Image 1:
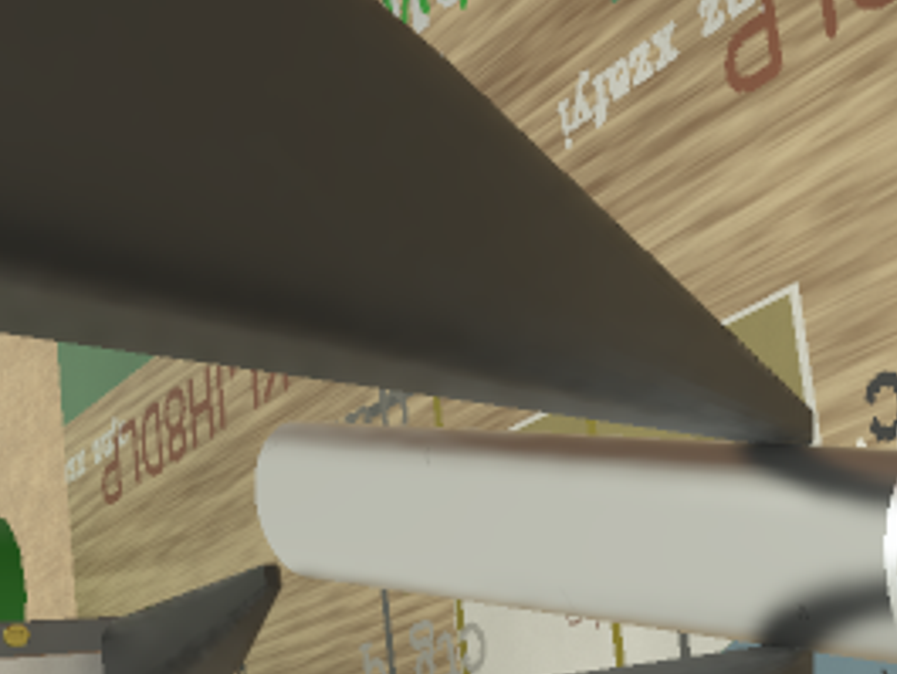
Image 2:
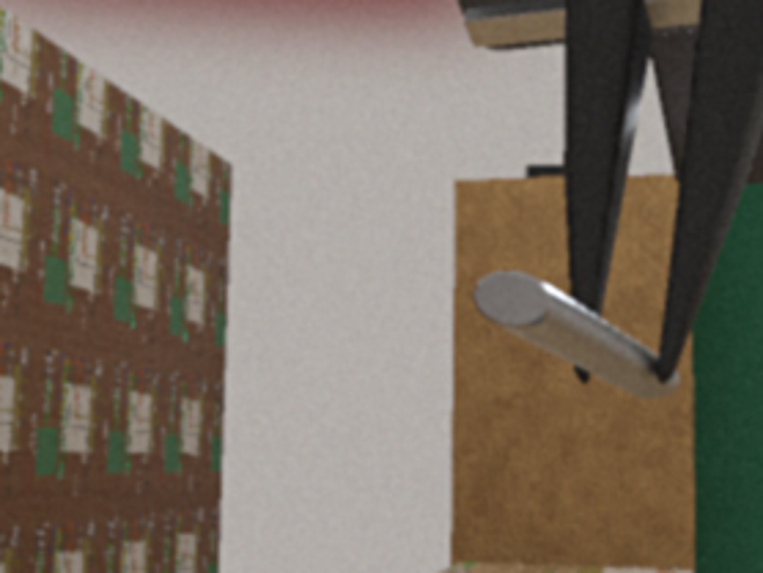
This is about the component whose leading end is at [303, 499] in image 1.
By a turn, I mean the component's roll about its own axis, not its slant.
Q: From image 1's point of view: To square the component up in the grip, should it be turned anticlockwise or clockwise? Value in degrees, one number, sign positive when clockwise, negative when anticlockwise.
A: +15
